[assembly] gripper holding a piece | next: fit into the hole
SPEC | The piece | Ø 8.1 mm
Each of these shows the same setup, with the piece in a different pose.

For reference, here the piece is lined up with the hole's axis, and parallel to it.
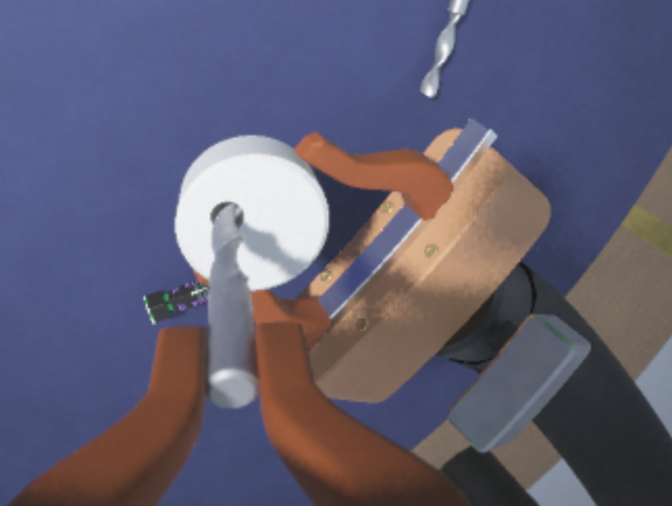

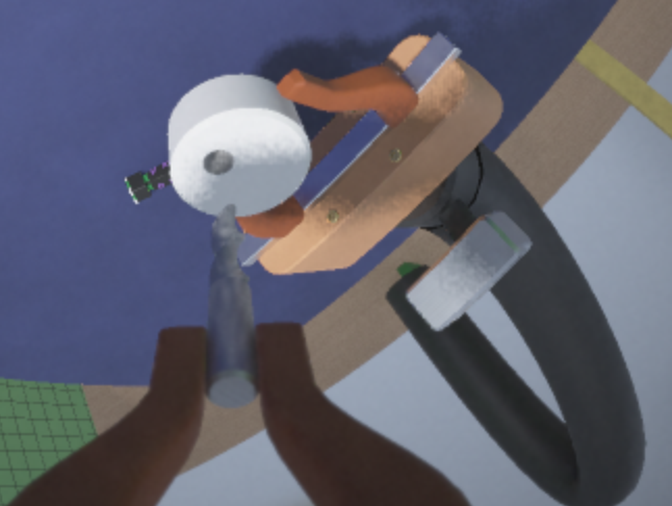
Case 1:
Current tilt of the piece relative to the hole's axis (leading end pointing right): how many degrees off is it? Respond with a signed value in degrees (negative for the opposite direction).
3

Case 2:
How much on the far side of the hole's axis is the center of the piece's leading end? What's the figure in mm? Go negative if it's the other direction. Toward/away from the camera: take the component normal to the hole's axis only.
4.6

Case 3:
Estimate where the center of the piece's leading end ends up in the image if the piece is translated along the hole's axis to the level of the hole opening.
(219, 175)

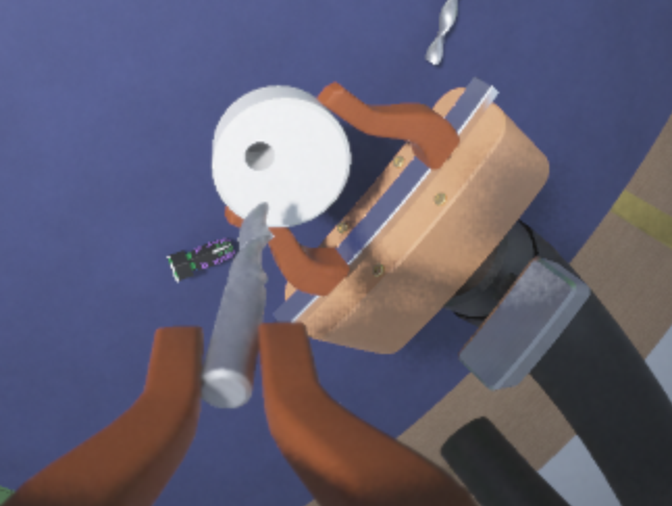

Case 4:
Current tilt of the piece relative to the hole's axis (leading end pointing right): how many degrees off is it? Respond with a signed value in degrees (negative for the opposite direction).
8

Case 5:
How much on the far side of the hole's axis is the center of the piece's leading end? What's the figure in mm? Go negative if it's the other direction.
9.1

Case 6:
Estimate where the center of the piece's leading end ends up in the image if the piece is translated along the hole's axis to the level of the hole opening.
(255, 187)

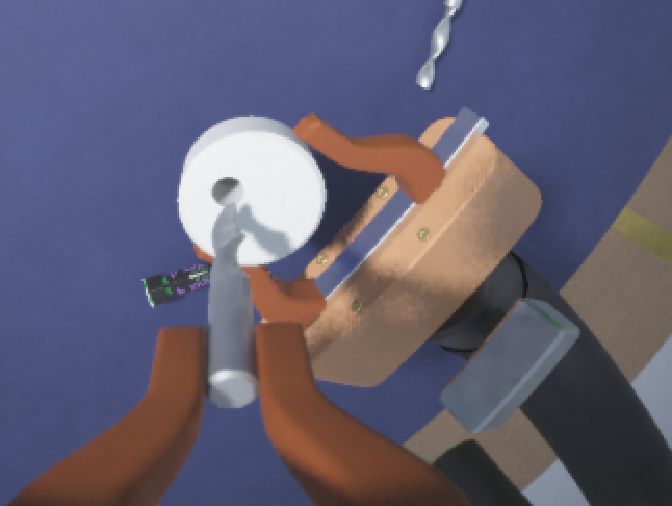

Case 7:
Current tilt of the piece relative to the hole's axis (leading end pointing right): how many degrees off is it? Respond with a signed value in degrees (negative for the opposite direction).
0

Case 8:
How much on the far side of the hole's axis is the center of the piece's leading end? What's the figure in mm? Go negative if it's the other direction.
3.6

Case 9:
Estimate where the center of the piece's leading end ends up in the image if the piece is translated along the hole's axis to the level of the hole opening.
(227, 204)
